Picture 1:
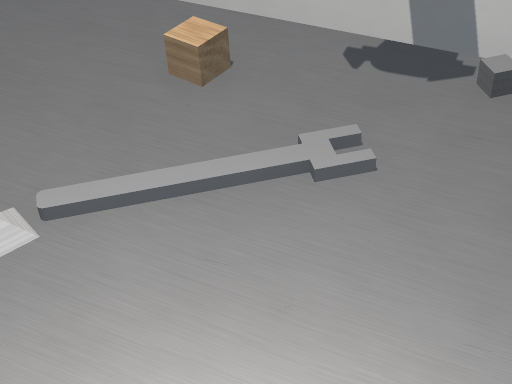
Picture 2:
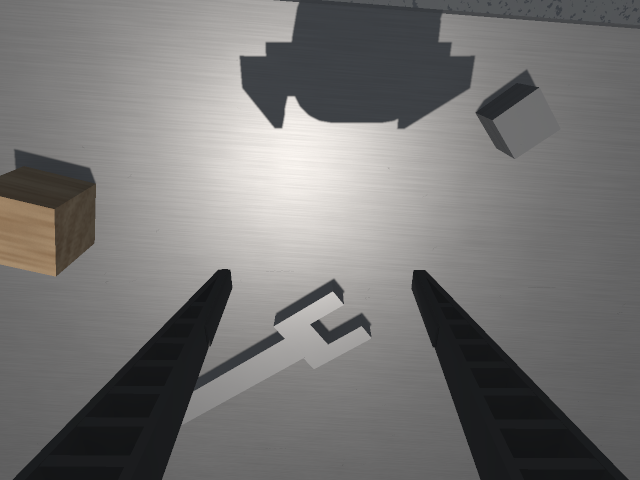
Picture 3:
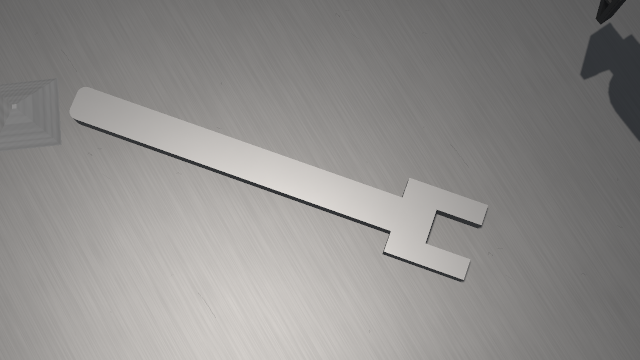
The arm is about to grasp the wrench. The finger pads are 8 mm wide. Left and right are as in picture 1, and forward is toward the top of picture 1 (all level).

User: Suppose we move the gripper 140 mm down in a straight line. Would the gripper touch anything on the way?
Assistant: Yes.
